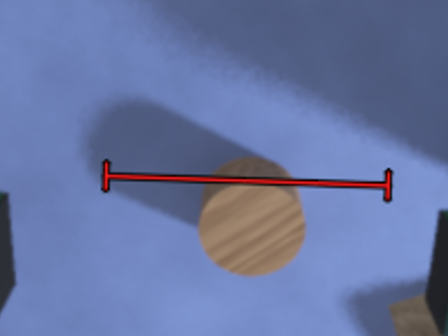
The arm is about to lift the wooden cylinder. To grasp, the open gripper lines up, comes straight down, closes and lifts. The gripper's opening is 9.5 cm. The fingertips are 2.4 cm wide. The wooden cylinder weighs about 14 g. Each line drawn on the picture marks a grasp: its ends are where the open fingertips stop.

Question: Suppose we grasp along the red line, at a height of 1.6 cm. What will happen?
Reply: It's held firmly, and lifts cleanly.
